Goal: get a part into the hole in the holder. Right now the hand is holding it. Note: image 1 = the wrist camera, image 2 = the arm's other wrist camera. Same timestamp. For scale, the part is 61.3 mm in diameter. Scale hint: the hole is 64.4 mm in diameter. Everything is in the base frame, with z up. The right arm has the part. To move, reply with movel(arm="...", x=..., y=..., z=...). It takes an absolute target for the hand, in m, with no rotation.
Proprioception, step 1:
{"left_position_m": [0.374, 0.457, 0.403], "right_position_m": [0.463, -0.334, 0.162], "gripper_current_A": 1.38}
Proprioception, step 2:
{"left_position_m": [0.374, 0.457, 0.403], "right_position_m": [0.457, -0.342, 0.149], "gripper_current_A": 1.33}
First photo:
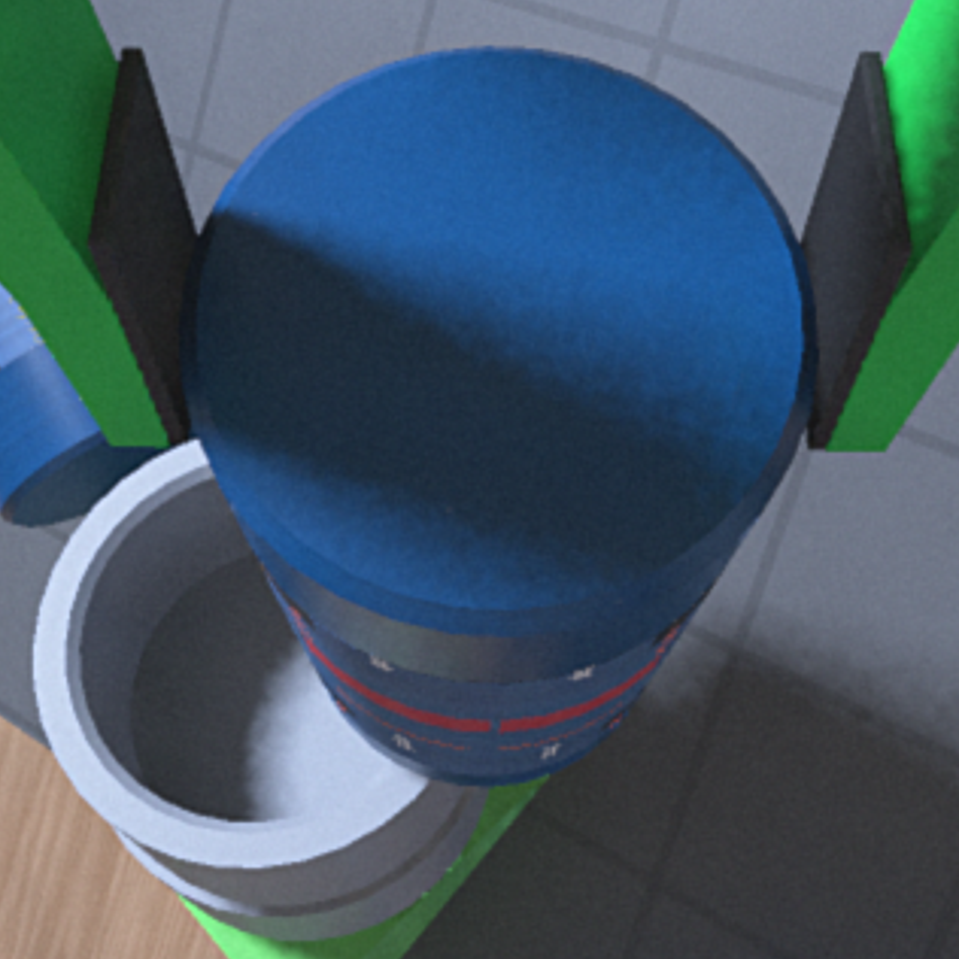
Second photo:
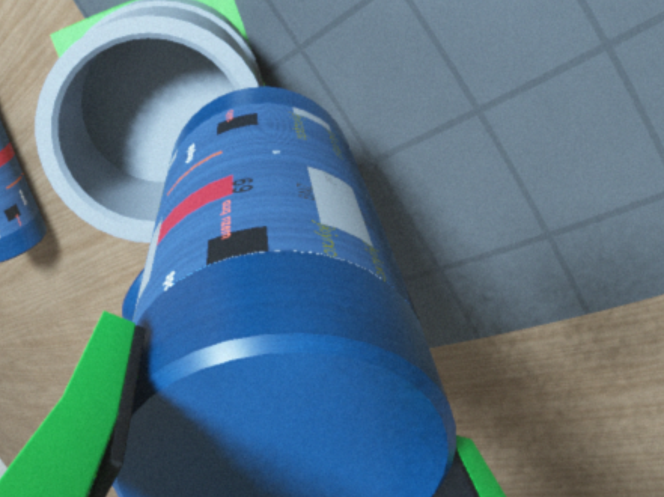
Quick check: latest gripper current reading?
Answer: 1.33 A

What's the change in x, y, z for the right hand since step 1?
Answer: [-0.006, -0.008, -0.013]

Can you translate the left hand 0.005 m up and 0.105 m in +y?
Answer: movel(arm="left", x=0.374, y=0.562, z=0.408)
